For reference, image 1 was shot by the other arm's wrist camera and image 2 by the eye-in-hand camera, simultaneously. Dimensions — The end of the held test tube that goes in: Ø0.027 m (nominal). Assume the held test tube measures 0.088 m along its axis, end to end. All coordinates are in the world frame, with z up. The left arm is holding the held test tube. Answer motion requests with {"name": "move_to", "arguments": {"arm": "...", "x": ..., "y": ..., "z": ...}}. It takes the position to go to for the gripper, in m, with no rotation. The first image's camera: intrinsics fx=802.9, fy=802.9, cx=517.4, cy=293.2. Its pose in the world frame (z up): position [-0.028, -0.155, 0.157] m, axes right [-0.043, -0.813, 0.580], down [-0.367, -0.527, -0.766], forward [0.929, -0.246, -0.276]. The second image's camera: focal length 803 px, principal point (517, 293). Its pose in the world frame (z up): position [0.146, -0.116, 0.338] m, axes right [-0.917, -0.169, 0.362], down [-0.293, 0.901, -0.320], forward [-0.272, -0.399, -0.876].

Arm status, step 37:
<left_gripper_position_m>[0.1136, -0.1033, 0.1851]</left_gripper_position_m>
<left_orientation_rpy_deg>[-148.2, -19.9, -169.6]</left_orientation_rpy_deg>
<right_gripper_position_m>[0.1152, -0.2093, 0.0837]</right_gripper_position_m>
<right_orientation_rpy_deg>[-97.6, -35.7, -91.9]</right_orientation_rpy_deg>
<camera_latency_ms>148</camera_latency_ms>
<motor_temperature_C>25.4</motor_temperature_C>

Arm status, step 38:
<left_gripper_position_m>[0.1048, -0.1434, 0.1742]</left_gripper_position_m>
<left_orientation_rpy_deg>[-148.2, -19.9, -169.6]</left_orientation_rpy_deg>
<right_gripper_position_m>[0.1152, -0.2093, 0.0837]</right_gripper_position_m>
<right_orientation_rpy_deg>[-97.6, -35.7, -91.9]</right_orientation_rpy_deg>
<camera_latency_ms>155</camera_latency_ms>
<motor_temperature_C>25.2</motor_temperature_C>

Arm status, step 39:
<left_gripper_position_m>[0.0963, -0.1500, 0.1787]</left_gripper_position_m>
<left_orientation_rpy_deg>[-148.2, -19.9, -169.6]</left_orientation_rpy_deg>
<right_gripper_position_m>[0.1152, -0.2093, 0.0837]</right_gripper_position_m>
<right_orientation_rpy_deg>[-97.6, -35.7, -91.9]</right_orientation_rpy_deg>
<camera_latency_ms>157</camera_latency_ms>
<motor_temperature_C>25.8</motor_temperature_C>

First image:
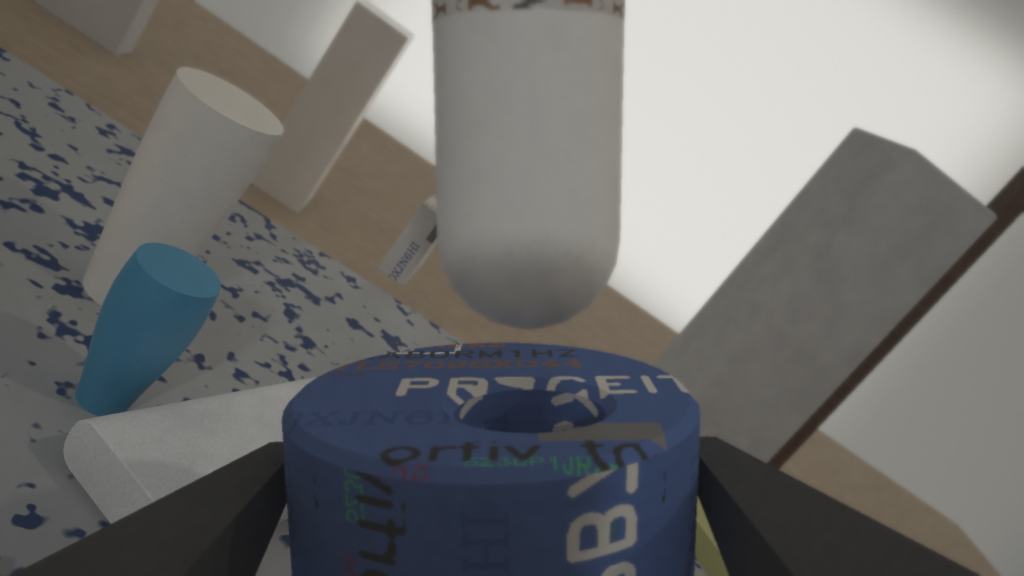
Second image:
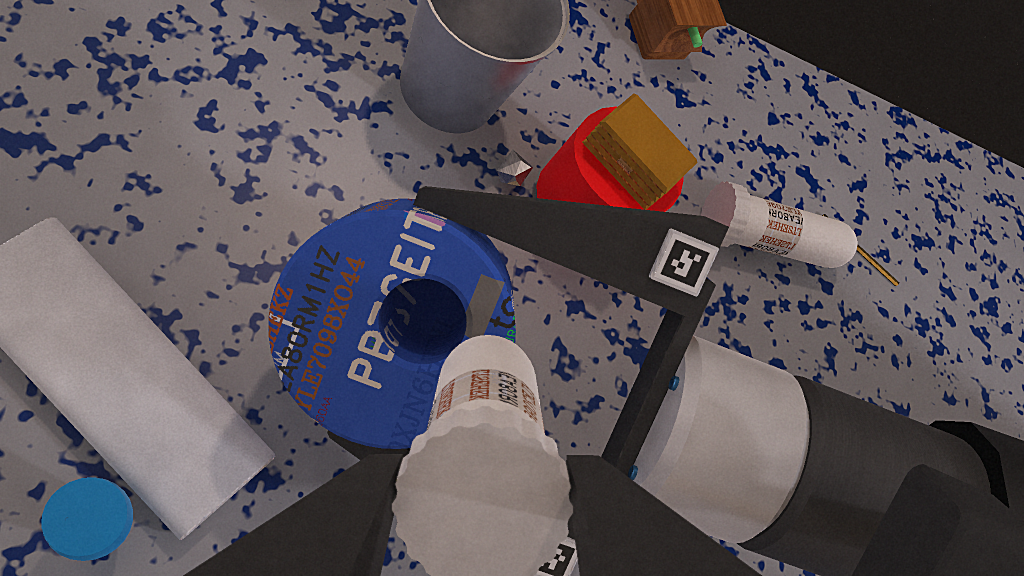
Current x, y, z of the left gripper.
[0.0963, -0.1500, 0.1787]
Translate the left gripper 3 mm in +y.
{"name": "move_to", "arguments": {"arm": "left", "x": 0.0963, "y": -0.1470, "z": 0.1787}}
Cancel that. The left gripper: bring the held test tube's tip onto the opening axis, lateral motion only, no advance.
{"name": "move_to", "arguments": {"arm": "left", "x": 0.1189, "y": -0.1536, "z": 0.1760}}
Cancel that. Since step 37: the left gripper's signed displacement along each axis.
[-0.0173, -0.0467, -0.0064]
